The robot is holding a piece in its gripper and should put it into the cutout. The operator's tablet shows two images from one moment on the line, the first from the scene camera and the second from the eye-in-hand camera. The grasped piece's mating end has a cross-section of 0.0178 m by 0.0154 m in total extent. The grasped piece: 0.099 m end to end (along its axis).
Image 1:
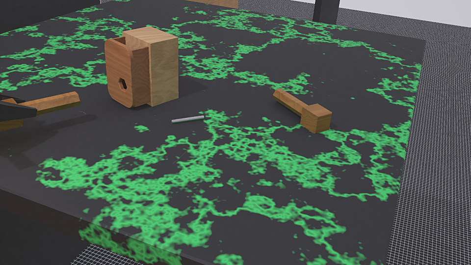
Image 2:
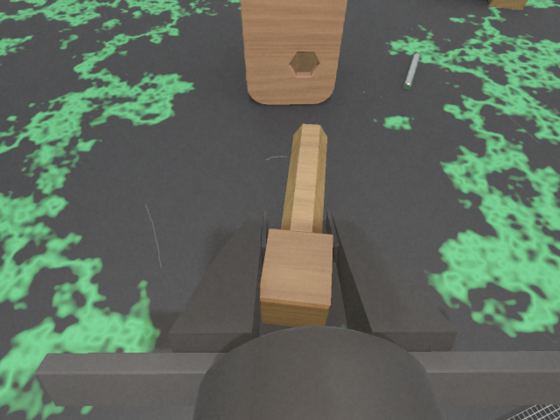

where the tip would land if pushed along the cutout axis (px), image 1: [122, 85]
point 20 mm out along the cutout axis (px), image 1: [109, 88]
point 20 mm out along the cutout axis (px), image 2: [306, 84]
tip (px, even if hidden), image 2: [310, 135]
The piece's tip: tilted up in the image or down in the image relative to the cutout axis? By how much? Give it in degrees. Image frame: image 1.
down, 3°
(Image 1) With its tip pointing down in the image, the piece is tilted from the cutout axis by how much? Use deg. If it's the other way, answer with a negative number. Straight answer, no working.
3
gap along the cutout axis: 63.6 mm
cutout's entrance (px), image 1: [122, 84]
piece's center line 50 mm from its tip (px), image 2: [303, 210]
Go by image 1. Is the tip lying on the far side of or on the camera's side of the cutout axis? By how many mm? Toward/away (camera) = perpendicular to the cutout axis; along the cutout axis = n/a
far side, 0.4 mm
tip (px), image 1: [77, 98]
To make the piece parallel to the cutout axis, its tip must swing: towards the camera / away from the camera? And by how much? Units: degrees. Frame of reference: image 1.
away, 7°
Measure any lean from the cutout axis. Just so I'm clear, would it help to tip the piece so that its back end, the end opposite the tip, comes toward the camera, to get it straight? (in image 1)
Yes
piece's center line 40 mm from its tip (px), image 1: [44, 105]
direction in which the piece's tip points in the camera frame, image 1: [0.78, -0.27, 0.57]
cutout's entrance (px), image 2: [304, 65]
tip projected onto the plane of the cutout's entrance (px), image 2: [304, 66]
